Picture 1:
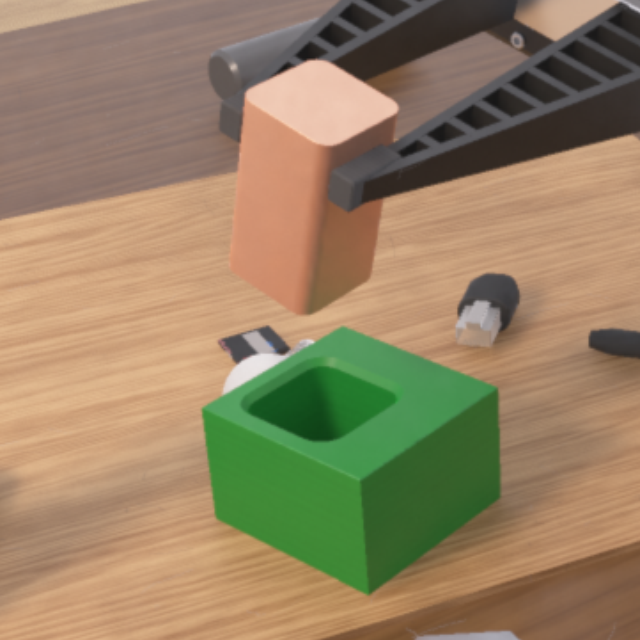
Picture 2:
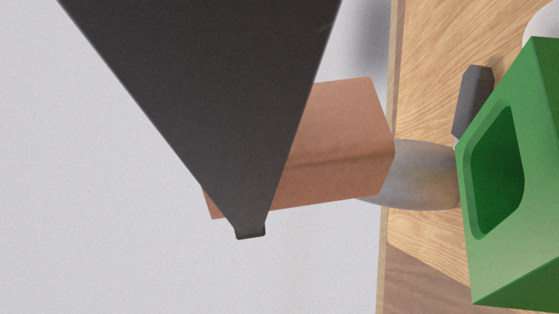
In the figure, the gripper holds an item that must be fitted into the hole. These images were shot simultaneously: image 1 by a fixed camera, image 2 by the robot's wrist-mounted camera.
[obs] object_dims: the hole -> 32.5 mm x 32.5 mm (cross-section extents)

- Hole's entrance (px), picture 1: [322, 397]
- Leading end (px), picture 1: [300, 270]
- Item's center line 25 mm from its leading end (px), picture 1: [310, 194]
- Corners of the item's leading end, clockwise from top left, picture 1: [221, 265], [297, 222], [377, 275], [304, 320]
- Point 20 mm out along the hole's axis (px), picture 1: [316, 334]
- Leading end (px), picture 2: [372, 137]
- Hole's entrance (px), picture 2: [488, 171]
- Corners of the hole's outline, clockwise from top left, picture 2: [504, 97], [524, 195], [473, 238], [463, 153]
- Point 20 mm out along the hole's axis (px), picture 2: [423, 165]
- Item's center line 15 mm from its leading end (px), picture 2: [326, 143]
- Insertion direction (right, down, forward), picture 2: [0.99, 0.09, -0.04]
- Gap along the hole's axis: 36.3 mm
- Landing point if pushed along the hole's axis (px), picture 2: [489, 147]
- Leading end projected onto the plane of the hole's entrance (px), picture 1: [311, 385]
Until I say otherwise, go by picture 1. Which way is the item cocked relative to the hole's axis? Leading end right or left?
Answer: Left
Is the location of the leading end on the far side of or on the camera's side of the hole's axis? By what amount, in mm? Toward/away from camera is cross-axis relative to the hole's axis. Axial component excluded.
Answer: 6.8 mm to the far side
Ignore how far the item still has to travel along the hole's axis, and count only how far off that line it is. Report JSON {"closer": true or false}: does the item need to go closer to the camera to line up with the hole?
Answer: {"closer": true}
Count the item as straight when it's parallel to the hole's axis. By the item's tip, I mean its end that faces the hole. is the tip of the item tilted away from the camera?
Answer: yes
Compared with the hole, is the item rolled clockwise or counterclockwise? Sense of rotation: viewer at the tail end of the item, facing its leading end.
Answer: Counterclockwise
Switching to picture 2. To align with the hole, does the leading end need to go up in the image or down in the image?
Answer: Down
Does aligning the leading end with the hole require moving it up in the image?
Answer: No
